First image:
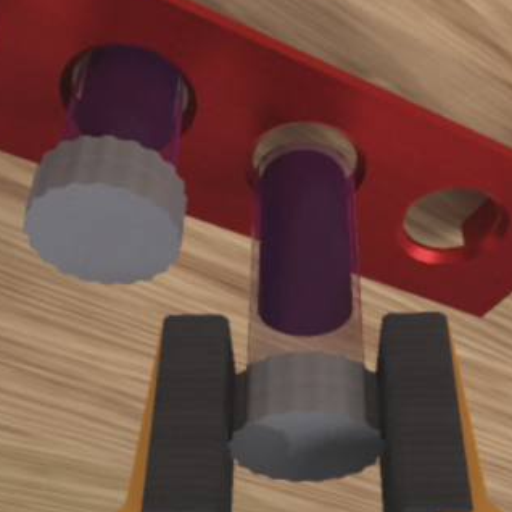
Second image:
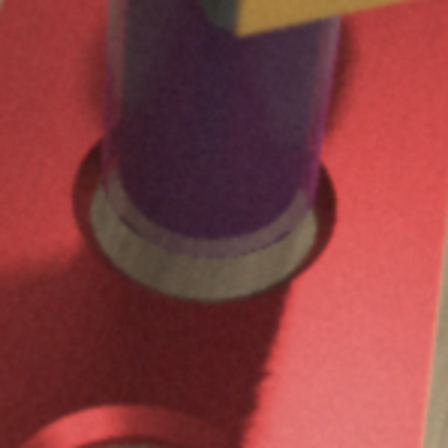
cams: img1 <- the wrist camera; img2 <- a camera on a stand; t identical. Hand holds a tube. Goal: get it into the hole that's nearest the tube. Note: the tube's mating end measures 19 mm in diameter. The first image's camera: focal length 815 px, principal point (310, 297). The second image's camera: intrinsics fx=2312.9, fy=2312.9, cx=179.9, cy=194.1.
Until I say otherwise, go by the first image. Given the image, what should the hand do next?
It's lined up and straight, so guide it straight in.

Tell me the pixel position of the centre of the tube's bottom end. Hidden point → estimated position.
(303, 174)

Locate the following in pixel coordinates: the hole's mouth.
(304, 169)

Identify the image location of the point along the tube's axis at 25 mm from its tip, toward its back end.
(304, 277)

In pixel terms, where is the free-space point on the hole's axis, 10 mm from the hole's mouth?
(305, 207)

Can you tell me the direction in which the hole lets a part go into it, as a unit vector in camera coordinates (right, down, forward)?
[-0.01, -0.80, 0.60]

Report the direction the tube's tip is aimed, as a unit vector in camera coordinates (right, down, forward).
[-0.01, -0.80, 0.60]

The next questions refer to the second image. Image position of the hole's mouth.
(205, 199)

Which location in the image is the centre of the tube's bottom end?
(208, 183)

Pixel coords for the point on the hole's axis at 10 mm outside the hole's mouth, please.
(212, 122)

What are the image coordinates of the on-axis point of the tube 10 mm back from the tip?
(215, 105)

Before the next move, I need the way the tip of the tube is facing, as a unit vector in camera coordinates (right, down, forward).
[-0.05, 0.67, 0.74]

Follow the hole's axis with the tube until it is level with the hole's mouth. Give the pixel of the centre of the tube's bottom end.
(207, 197)

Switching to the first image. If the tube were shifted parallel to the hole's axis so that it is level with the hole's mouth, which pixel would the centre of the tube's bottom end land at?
(303, 168)
